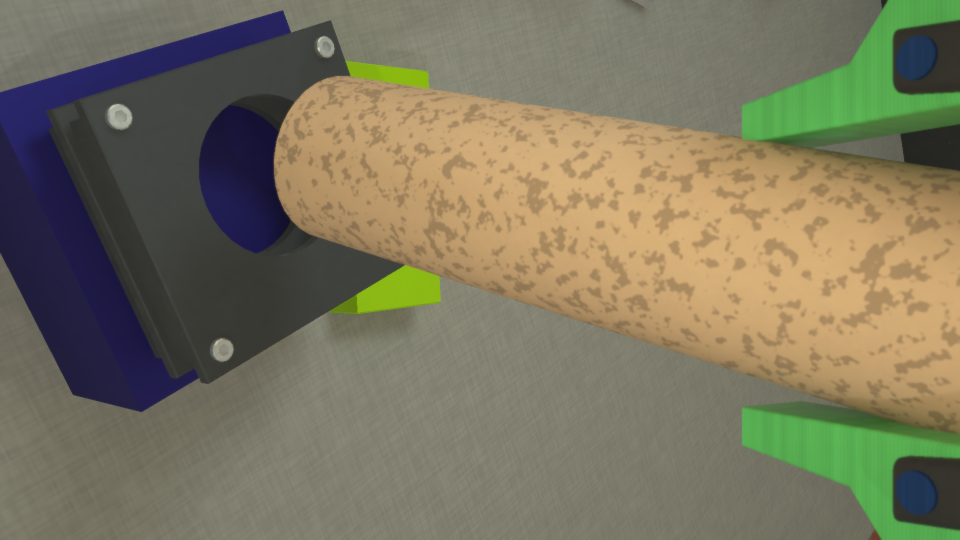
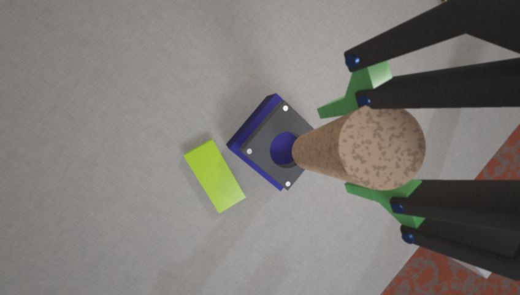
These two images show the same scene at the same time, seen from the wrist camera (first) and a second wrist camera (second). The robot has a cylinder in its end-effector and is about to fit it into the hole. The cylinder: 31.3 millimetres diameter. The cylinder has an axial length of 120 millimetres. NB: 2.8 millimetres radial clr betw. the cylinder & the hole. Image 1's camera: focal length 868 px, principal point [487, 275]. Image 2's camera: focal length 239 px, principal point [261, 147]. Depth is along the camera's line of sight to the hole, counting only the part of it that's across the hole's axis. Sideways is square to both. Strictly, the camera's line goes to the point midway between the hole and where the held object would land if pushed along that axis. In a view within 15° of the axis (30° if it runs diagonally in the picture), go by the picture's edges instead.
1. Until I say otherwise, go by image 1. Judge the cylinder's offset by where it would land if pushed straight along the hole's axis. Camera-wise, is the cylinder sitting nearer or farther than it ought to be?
nearer
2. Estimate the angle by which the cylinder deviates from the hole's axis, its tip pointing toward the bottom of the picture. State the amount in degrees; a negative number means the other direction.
-15
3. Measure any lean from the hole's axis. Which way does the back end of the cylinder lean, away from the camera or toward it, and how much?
Away from the camera, 4 degrees.
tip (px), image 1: [339, 158]
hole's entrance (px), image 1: [274, 175]
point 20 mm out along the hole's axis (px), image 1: [325, 168]
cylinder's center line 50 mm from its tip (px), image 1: [553, 209]
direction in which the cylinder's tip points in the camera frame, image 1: [-0.78, -0.24, 0.58]
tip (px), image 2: [310, 151]
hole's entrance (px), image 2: [287, 150]
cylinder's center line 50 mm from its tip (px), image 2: [326, 150]
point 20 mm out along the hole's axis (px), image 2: [294, 153]
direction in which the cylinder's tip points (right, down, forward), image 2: [-0.01, 0.03, 1.00]
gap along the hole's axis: 36.2 mm
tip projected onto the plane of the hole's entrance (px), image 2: [294, 146]
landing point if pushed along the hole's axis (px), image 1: [241, 173]
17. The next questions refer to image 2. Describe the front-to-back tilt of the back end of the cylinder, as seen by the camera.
Leaning toward the camera
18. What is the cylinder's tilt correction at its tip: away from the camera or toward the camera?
The tip needs 15° toward the camera.
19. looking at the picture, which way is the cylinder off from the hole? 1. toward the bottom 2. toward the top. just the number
2
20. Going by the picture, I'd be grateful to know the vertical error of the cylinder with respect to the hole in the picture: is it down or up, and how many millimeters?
Up, 6.1 mm
